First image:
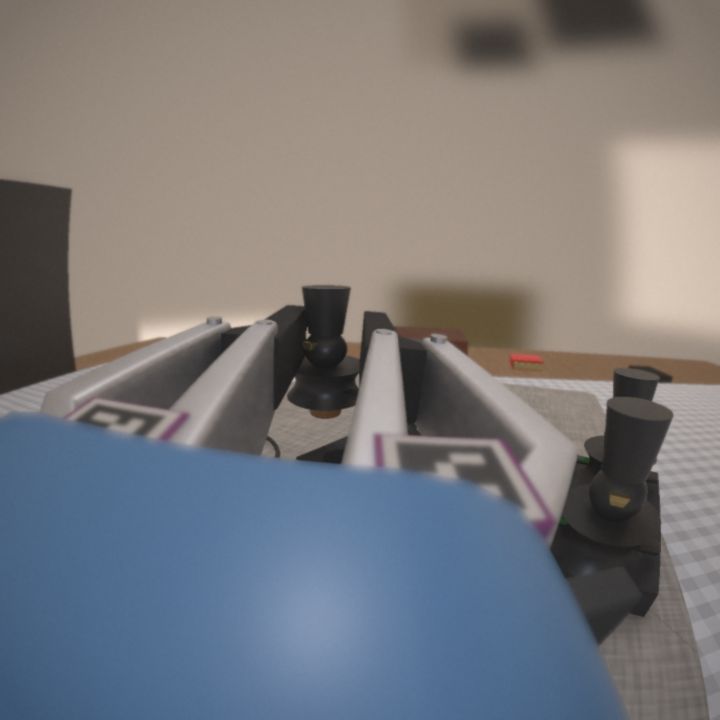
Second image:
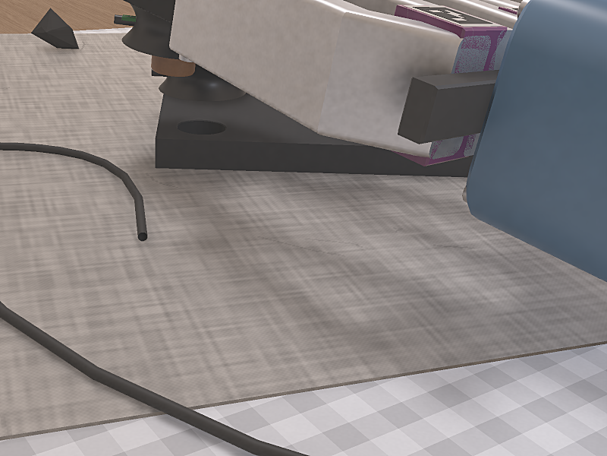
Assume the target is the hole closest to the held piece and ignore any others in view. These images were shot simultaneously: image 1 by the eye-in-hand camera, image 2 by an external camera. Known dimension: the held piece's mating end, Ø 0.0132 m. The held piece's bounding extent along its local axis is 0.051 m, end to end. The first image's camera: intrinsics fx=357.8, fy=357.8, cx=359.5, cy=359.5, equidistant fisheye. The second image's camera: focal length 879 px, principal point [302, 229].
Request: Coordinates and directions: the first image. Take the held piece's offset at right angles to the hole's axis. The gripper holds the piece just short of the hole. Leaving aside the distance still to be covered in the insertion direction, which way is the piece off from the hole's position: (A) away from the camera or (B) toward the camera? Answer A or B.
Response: A
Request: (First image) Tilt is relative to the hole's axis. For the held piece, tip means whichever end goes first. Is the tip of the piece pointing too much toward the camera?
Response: No
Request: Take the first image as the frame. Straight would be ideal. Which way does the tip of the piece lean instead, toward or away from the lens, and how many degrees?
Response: Away from the lens, 4.7°
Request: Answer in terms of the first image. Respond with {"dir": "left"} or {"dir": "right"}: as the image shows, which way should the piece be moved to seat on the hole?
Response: {"dir": "right"}
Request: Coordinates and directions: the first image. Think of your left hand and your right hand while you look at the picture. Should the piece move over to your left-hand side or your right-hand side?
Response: It should move over to the right-hand side.
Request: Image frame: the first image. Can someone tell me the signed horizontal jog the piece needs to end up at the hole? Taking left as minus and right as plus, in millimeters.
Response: +6.3 mm
